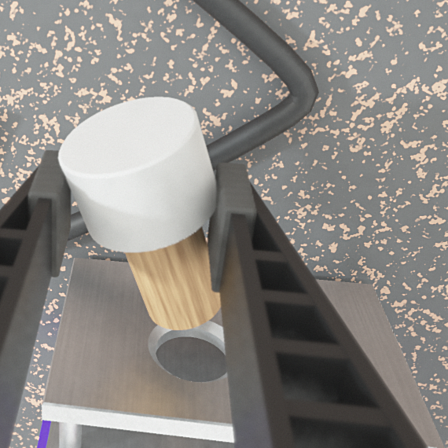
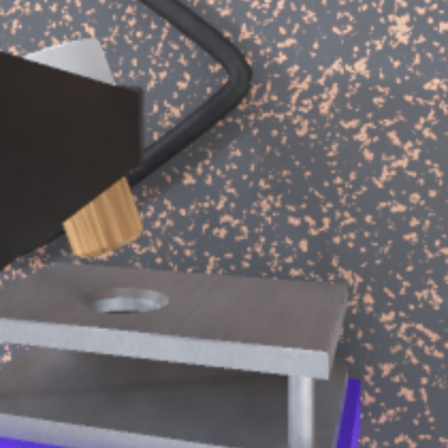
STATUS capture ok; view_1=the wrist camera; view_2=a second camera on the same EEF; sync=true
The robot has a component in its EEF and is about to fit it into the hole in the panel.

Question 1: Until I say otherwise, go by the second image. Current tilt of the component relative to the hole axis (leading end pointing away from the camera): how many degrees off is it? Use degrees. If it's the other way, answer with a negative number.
-3

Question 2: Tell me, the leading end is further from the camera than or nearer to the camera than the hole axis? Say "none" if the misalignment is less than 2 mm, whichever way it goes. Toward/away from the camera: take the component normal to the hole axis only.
none

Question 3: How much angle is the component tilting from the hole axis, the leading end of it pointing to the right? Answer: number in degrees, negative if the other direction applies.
20

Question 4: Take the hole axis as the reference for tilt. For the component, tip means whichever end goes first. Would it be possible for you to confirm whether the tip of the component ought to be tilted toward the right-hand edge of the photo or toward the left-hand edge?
It ought to be tilted toward the left-hand edge.
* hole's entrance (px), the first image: (194, 347)
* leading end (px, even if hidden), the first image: (186, 305)
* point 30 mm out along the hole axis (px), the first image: (208, 240)
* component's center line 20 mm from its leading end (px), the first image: (162, 237)
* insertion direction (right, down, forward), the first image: [-0.01, 0.88, 0.47]
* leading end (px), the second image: (111, 246)
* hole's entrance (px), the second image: (122, 299)
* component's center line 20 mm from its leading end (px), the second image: (81, 164)
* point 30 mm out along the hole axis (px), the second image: (123, 168)
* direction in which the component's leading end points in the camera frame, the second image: [0.35, 0.94, -0.04]
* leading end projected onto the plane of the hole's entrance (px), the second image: (110, 298)
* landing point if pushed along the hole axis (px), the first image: (181, 346)

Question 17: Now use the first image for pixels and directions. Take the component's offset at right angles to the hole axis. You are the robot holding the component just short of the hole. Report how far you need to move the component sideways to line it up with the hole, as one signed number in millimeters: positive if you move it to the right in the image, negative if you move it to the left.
+2.9 mm

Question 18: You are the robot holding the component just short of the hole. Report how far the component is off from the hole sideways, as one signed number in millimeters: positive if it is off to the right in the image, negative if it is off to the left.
-2.9 mm
